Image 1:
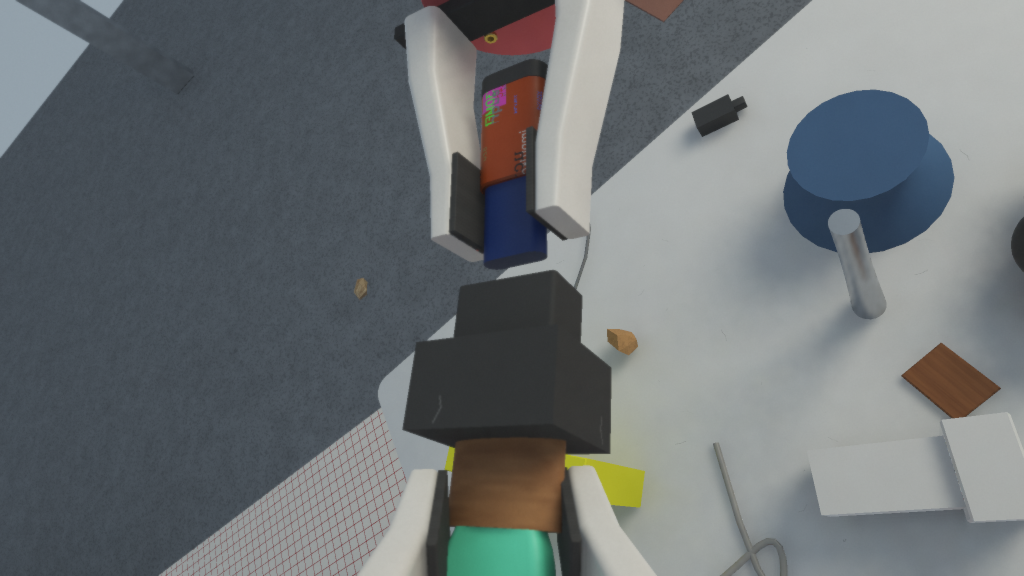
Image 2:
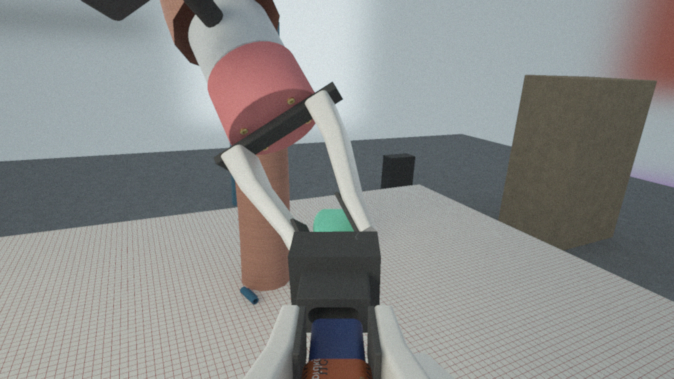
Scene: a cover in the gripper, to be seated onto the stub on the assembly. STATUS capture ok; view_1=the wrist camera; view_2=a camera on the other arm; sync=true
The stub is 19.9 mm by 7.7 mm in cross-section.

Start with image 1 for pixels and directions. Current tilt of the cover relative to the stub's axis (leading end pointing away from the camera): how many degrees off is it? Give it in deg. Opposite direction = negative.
5
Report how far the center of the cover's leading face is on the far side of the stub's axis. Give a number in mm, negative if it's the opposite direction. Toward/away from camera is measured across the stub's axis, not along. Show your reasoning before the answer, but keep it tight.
Image 1: leading end at (521, 291), stub at (515, 260)
Image 2: leading end at (333, 316), stub at (336, 327)
Let g be the gap along the axis, d the offset away from image 1's camera, and s the offset to the right in image 1
s ≈ 1.7 mm
In image 1 it looks 8.5 mm out along the axis: 0.92 g + 0.38 d = 8.5
In image 2 it looks 4.3 mm out along the axis: 0.58 g - 0.7 d - 0.41 s = 4.3
Solving: g = 9.1 mm, d = 0.4 mm
Answer: 0.4
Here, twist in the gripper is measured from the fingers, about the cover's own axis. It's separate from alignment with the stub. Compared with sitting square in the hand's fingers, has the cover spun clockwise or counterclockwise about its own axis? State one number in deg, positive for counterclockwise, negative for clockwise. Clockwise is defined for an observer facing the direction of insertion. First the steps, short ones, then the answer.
Across its leading end, its midline runs from (475, 298) to (570, 283)
Square in the fingers, that would run from (467, 286) to (575, 295)
So it's rolled about 30° counterclockwise
Answer: 30
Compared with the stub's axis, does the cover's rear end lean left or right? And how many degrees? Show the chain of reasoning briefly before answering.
Leading end at (521, 291)
50 mm back along its center line: (505, 475)
If it were straight, that would be at (521, 478)
The difference has a component of 15.7 px left
At about 4.02 px/mm, that's 15.7 / 4.02 = 3.9 mm
Its rear end leans asin(3.9 / 50) = 4° that way, so its leading end points right
Answer: 4° left
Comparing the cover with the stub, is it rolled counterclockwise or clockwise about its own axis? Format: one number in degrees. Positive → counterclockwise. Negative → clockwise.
-1
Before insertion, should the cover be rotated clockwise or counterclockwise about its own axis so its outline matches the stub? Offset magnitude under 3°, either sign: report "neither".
neither
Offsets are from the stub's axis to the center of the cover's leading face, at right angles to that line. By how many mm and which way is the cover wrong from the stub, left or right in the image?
1.7 mm right
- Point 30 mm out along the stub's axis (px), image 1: (514, 364)
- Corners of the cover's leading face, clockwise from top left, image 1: (458, 285), (555, 268), (584, 296), (492, 310)
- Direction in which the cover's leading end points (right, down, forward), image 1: [0.08, -0.90, 0.42]
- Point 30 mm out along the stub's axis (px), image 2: (336, 287)
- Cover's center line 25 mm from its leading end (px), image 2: (335, 279)
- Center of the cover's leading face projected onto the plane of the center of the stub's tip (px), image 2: (333, 329)
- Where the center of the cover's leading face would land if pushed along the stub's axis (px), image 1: (521, 261)
